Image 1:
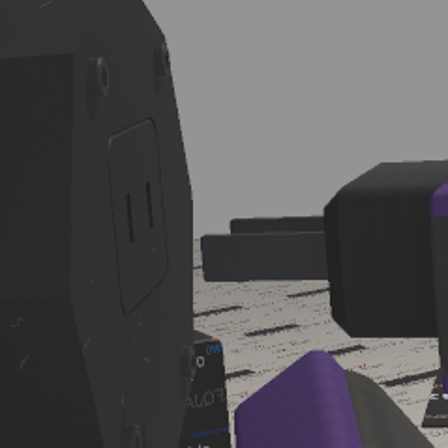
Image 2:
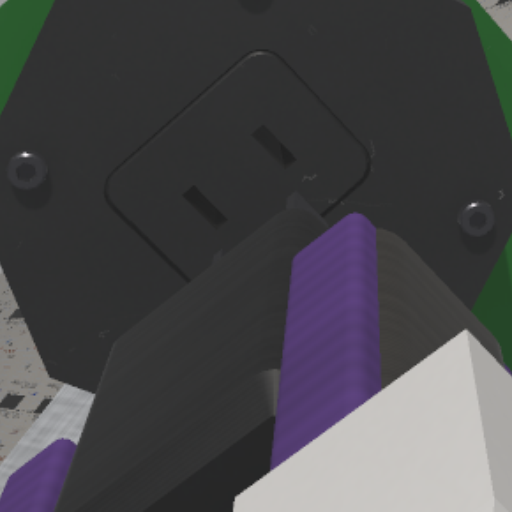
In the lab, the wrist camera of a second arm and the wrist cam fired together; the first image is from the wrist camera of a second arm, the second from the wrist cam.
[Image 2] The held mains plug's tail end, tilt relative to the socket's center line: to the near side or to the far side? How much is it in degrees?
5 deg to the far side

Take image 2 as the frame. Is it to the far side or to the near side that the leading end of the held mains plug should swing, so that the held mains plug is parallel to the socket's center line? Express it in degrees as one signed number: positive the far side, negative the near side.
5
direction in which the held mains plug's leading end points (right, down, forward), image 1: [-0.94, 0.05, 0.34]
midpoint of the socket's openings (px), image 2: [239, 177]
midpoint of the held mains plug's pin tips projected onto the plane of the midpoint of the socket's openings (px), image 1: [143, 253]
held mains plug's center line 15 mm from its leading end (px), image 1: [321, 246]

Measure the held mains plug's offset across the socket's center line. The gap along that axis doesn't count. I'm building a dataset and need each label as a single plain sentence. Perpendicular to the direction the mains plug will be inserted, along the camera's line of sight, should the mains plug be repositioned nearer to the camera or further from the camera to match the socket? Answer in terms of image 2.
It should be repositioned nearer to the camera.

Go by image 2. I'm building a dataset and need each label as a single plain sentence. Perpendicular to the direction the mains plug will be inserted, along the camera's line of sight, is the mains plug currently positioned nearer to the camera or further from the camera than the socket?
It is positioned further from the camera.
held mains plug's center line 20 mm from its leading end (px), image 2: [257, 328]
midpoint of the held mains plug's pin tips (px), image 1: [217, 249]
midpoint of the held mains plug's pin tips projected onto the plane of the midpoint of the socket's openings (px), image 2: [267, 207]
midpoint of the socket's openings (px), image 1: [140, 212]

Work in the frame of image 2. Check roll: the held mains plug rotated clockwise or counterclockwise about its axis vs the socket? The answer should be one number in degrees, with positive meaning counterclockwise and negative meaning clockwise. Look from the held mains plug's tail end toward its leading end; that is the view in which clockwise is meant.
0
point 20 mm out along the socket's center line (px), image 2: [243, 235]
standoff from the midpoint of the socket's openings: 10.7 mm
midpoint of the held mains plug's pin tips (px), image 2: [271, 238]

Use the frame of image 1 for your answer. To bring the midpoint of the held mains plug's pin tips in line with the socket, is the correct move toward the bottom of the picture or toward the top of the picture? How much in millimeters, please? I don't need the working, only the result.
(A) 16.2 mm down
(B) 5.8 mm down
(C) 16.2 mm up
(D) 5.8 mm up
D
